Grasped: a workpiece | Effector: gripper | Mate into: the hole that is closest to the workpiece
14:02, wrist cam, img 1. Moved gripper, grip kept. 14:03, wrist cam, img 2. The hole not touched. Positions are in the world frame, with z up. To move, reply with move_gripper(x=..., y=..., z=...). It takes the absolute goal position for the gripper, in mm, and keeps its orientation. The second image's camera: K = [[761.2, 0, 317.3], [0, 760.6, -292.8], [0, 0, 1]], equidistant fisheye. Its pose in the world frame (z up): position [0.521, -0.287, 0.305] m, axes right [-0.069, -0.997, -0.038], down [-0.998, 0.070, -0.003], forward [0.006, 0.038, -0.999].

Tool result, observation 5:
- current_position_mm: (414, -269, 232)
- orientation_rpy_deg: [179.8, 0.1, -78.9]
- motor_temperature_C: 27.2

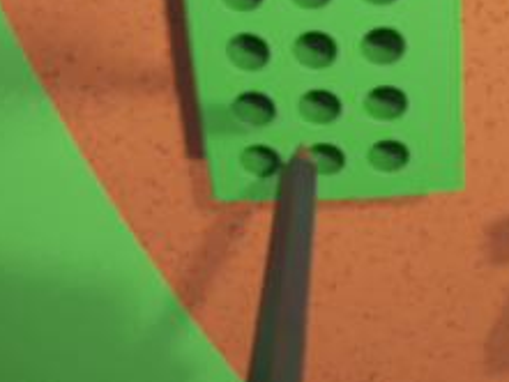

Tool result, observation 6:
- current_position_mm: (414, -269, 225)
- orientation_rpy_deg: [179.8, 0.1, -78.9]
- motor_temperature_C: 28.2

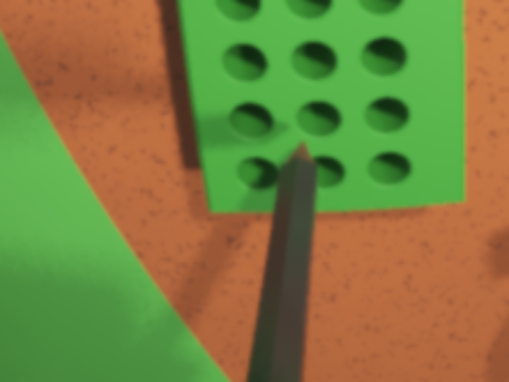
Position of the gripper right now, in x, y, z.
(414, -269, 225)
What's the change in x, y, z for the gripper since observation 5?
(0, 0, -7)
